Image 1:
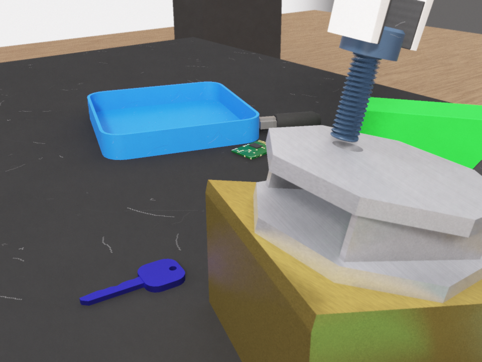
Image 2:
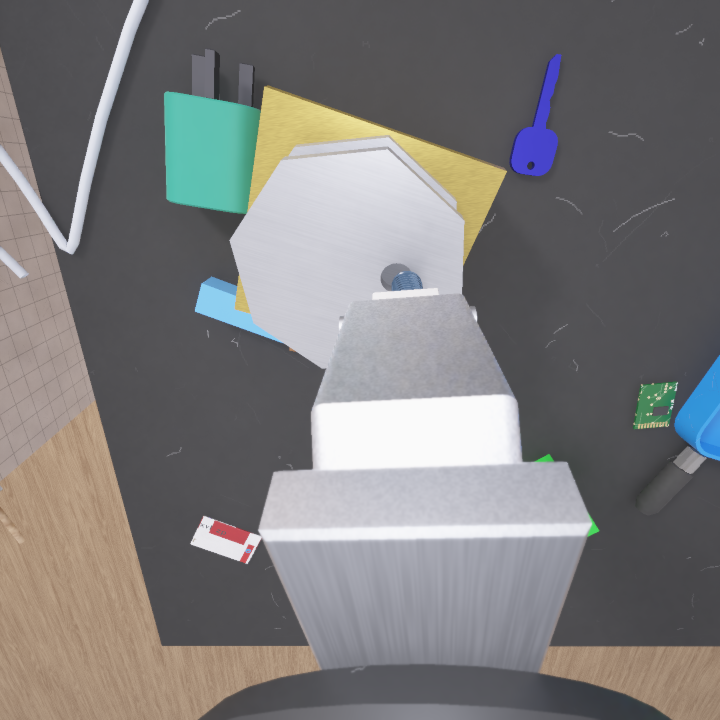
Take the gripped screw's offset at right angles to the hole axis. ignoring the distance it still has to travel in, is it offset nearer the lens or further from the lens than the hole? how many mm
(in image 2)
further from the lens, 1.6 mm

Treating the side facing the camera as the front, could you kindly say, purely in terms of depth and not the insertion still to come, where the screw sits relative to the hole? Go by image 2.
Behind it

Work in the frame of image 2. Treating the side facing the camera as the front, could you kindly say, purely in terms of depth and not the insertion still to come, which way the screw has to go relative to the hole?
Toward the front

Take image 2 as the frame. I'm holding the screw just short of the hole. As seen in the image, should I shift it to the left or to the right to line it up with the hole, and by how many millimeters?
To the left, 3.9 mm
